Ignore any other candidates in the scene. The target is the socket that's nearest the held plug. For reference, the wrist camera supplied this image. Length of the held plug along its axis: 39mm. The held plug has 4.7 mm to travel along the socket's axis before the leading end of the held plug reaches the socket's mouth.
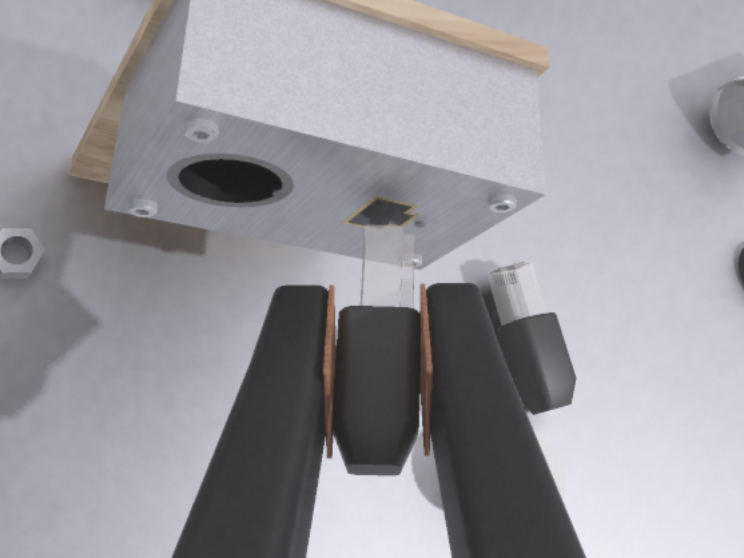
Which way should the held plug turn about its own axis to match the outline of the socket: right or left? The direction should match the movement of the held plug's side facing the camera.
Right
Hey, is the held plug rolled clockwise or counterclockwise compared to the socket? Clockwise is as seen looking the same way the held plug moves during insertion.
Counterclockwise
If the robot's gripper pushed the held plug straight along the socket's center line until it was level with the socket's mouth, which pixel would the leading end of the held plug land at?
(383, 213)
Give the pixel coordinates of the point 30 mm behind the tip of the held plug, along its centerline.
(376, 409)
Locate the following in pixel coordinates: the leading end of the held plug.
(383, 238)
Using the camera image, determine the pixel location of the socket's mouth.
(379, 214)
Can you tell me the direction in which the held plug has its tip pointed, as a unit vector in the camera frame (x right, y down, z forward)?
[0.02, -0.86, 0.52]
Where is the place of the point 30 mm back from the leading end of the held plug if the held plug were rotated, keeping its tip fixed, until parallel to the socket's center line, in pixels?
(380, 411)
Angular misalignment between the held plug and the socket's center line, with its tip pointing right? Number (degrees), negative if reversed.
+1
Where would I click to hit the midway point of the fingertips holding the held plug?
(377, 325)
